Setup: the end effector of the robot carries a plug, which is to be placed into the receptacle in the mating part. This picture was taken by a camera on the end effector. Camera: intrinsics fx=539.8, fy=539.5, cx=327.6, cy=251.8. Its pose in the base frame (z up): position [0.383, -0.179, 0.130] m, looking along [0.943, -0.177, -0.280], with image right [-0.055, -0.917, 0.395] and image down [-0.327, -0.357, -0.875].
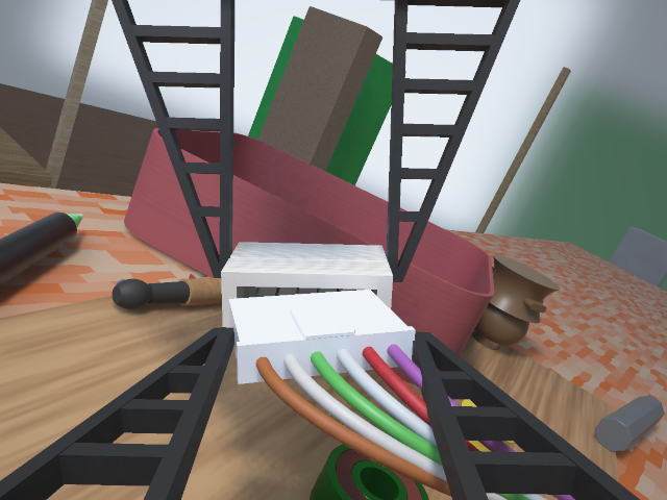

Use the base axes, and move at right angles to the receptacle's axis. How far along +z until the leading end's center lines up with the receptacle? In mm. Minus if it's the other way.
0

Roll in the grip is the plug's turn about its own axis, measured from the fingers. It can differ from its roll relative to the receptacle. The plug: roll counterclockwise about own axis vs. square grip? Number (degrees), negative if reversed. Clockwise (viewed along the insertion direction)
0

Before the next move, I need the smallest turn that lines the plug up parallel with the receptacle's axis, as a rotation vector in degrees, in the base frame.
[-1, -6, -14]

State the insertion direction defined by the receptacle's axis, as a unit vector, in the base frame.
[1.00, -0.07, -0.03]

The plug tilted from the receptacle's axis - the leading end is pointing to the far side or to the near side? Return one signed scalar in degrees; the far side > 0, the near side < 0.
+2

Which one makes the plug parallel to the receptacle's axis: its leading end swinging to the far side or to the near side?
near side

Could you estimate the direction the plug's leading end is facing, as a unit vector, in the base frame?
[0.98, 0.17, -0.13]

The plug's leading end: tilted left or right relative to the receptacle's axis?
left

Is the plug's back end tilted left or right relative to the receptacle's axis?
right

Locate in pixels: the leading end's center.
(301, 308)

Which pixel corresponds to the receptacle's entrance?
(306, 302)

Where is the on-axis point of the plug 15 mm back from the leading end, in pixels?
(314, 330)

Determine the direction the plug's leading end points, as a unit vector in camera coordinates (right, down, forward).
[-0.26, -0.26, 0.93]

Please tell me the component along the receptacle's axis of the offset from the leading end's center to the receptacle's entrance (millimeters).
5

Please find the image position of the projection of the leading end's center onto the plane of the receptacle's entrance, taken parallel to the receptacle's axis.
(302, 301)

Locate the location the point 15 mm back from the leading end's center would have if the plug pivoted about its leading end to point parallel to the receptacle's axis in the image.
(298, 331)
